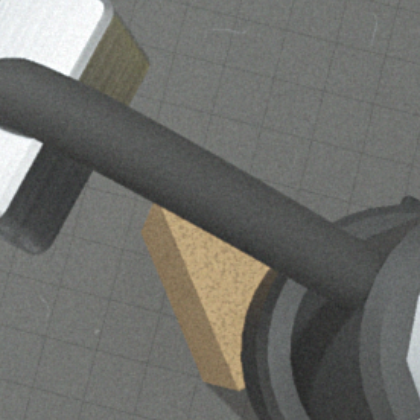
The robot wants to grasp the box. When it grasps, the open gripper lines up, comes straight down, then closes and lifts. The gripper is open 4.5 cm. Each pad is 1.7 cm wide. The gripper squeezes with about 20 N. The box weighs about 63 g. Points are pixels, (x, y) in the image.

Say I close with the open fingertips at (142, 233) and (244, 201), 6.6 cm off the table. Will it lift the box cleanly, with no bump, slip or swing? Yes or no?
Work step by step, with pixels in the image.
Way in: clear.
The fingers overlap it by 3.3 cm from their tips.
Width at the pads: 3.2 cm
Once gripped, the pads press on it head-on.
Weight: about 63 g
Center of mass: (216, 286), 3.0 cm horizontally from the middle of where it's gripped
The pads can hold that.
Answer: Yes
